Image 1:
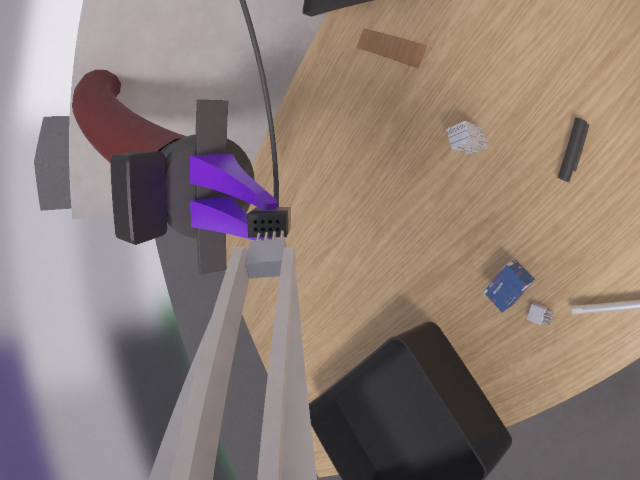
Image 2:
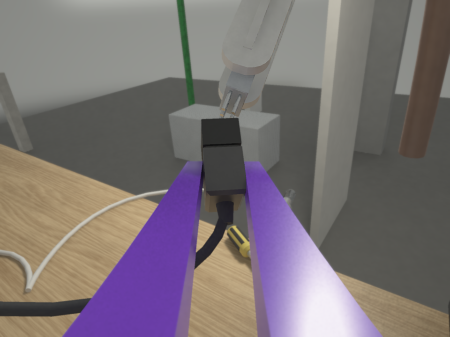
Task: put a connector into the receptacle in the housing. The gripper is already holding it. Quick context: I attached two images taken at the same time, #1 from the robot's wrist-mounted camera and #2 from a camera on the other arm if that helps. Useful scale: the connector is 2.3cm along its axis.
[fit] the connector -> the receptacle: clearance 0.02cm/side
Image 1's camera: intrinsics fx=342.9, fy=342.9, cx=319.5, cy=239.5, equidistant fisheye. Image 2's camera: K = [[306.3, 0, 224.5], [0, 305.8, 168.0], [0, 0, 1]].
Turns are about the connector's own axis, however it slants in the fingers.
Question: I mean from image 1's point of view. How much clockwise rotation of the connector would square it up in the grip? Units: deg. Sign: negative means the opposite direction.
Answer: +6

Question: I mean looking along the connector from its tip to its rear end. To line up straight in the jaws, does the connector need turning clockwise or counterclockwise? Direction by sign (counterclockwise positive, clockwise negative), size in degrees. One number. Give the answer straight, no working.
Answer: +6

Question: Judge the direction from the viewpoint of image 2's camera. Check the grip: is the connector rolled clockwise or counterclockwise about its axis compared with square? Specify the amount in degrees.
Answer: clockwise, 6°

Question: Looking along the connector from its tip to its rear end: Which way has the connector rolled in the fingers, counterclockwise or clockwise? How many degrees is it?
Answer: clockwise, 6°

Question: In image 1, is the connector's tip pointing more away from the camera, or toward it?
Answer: away
